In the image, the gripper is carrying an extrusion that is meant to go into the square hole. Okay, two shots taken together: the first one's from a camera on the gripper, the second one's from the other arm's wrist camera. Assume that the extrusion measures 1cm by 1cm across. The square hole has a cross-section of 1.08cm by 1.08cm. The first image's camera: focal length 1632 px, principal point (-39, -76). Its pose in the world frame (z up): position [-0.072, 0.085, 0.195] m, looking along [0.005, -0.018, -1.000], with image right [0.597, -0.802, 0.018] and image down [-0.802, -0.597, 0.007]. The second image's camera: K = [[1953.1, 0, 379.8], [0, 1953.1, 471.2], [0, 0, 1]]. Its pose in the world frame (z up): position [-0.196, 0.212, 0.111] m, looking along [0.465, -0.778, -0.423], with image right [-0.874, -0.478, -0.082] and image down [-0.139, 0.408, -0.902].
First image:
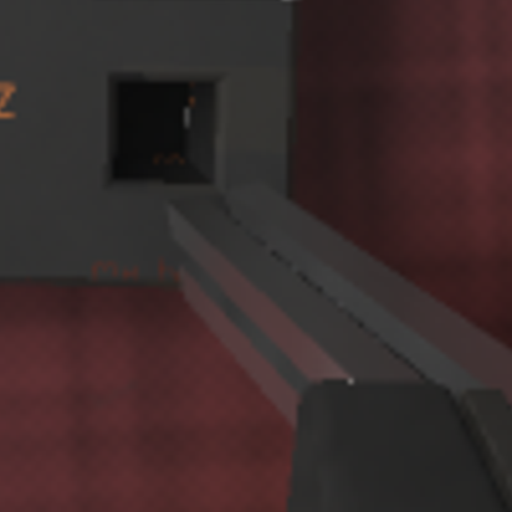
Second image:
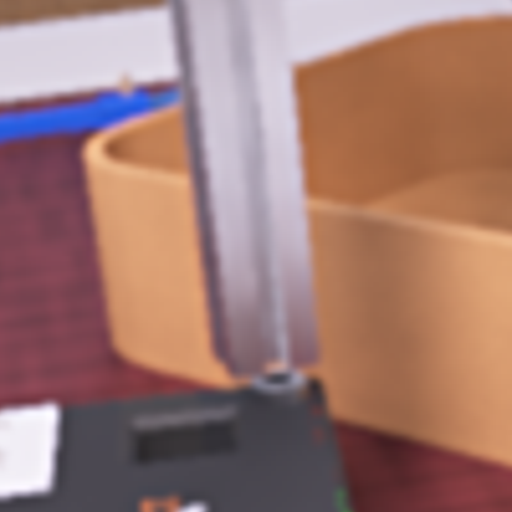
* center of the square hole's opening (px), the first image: (166, 133)
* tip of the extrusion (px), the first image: (222, 239)
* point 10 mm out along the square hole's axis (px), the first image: (181, 146)
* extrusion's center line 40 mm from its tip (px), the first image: (339, 344)
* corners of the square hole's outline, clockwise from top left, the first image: (117, 80), (219, 83), (216, 185), (114, 183)
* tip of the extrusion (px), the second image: (265, 360)
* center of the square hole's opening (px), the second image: (185, 435)
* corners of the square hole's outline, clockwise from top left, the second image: (136, 421), (231, 410), (235, 448), (136, 460)
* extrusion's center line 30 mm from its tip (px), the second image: (235, 95)
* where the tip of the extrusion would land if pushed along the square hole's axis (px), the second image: (271, 406)
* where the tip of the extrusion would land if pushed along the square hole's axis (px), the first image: (213, 228)

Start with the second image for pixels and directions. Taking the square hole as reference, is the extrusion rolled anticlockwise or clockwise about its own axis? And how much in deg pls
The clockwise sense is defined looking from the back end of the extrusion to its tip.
anticlockwise, 13°

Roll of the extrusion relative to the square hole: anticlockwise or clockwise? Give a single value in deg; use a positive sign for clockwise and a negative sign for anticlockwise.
-13

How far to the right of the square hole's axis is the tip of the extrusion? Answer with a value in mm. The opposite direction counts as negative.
+10

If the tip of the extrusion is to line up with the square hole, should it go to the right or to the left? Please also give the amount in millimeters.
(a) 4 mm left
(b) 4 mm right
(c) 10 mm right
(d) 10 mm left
d

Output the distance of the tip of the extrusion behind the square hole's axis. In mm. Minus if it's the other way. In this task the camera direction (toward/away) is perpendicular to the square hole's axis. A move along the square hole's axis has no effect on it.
+5

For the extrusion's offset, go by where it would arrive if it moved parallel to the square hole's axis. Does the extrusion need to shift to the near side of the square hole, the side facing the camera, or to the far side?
near

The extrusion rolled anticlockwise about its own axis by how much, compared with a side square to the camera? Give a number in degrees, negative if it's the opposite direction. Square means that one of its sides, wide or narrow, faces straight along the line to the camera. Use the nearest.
+14

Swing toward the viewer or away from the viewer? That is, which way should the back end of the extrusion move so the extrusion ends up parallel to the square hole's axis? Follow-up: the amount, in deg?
toward, 3°

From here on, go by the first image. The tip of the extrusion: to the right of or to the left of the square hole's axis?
right
